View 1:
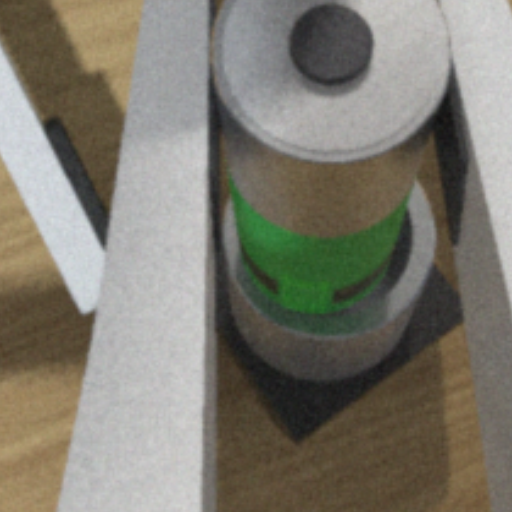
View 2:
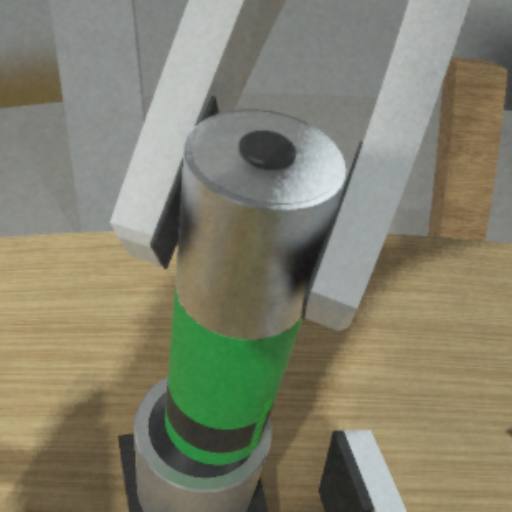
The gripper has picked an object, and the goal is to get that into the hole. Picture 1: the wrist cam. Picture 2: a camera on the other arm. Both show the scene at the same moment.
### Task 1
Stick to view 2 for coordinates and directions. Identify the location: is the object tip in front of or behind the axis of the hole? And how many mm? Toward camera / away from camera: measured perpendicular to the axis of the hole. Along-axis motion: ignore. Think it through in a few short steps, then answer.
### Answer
View 2: tip at (214, 420), hole at (203, 427)
View 1: tip at (315, 236), hole at (328, 232)
Let g be the gap along the axis, d the offset away from view 2's camera, and s the offset to the right in view 2
s ≈ 2.1 mm
In view 2 it looks 1.8 mm out along the axis: 0.46 g + 0.89 d - 0.01 s = 1.8
In view 1 it looks -0.8 mm out along the axis: 0.27 g - 0.88 d - 0.4 s = -0.8
Solving: g = 2.5 mm, d = 0.7 mm
=> Behind, 0.7 mm
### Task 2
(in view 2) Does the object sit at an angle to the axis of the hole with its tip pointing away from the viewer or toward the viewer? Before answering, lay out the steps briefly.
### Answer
Tip at (214, 420)
50 mm back along its center line: (247, 257)
If it were straight, that would be at (240, 263)
The difference has a component of 7.5 px away from the viewer
At about 5.0 px/mm, that's 7.5 / 5.0 = 1.5 mm
Its tail end leans asin(1.5 / 50) = 2° that way, so its tip points toward the viewer
=> Toward
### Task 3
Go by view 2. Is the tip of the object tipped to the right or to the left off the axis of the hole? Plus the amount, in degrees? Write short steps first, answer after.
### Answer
Tip at (214, 420)
50 mm back along its center line: (247, 257)
If it were straight, that would be at (240, 263)
The difference has a component of 6.0 px to the right
At about 6.78 px/mm, that's 6.0 / 6.78 = 0.9 mm
Its tail end leans asin(0.9 / 50) = 1° that way, so its tip points to the left
=> Left, 1°
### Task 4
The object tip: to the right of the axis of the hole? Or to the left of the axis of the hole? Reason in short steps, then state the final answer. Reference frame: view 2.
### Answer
Tip at (214, 420), hole at (203, 427)
Gap along the axis ≈ 2.5 mm
Pushed straight in, it lands at (213, 425)
Its miss has a component of 10.1 px to the right
Scale that way ≈ 4.72 px/mm
Offset = 10.1 / 4.72 = 2.1 mm
=> Right
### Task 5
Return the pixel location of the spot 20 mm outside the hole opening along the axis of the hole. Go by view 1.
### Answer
(334, 188)
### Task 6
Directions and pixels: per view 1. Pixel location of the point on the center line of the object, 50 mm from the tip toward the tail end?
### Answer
(324, 119)
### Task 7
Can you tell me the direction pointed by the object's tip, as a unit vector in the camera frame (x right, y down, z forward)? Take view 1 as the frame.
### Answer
[0.03, 0.35, 0.94]
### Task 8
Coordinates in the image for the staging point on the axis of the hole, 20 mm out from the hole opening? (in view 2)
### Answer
(210, 378)
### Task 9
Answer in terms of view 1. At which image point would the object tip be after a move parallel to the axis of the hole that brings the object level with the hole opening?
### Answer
(314, 241)
